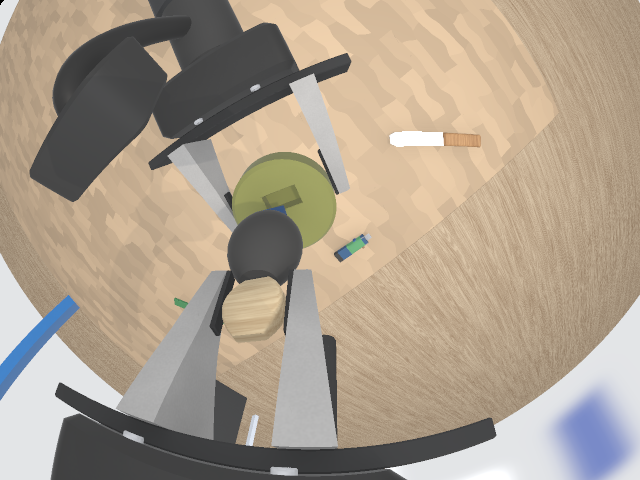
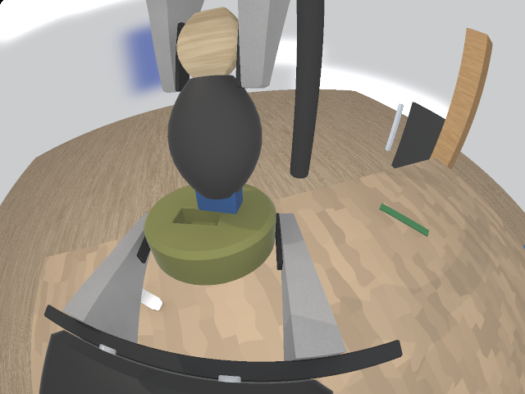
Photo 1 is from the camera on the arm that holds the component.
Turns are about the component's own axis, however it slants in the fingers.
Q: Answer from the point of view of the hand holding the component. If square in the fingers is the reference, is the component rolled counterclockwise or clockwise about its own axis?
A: Counterclockwise

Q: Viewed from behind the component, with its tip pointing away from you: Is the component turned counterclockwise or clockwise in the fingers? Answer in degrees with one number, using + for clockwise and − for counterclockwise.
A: -10.7
